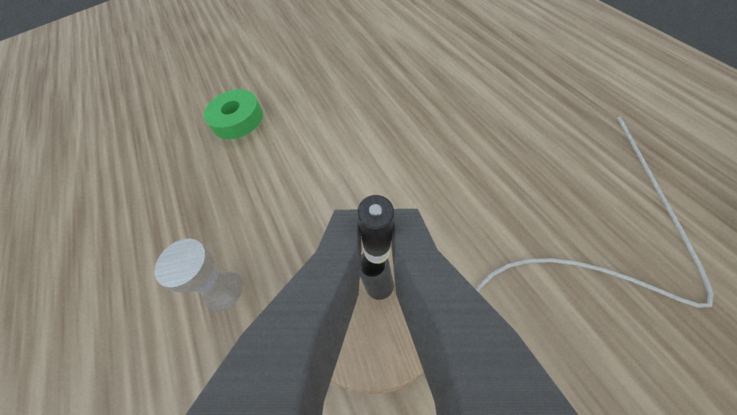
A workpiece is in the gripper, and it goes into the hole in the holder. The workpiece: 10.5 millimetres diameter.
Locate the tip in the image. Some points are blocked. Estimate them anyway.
(377, 250)

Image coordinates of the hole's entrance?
(372, 264)

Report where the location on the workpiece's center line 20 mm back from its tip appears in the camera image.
(376, 236)

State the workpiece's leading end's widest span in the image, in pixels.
25

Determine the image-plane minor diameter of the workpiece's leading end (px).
24

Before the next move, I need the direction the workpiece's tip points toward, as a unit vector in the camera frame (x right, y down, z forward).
[0.03, 0.38, 0.93]

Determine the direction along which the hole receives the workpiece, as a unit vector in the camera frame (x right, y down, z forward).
[0.14, 0.53, 0.84]

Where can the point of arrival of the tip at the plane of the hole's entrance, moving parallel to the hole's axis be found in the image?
(385, 279)

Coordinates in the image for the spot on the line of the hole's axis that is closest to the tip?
(362, 234)

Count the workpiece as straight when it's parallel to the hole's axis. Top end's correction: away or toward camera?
away

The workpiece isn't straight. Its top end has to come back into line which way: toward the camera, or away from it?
away

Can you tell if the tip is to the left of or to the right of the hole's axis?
Right

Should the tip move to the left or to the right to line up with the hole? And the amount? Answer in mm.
3.7 mm left

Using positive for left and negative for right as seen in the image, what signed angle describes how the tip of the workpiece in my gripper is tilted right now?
3.0°

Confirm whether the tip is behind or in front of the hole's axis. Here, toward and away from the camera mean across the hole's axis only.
In front
